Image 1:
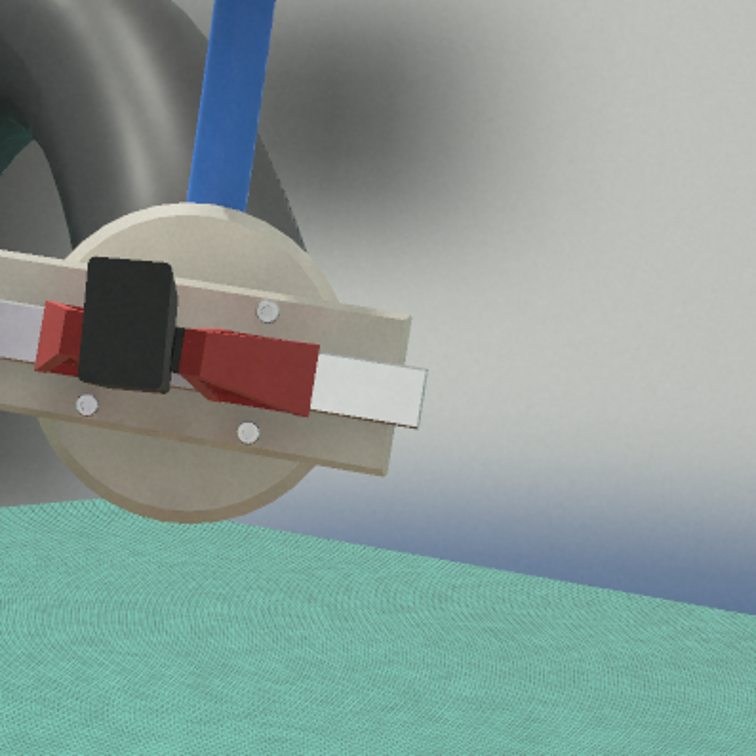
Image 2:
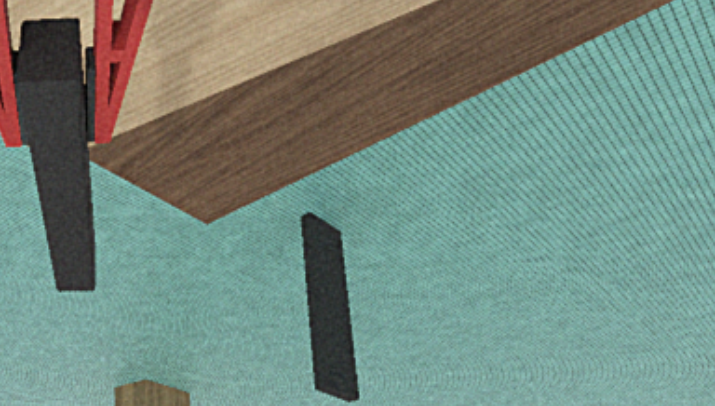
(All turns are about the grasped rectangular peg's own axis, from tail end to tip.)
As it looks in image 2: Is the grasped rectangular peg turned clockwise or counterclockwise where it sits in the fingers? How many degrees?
clockwise, 4°

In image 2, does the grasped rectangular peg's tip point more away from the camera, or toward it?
away
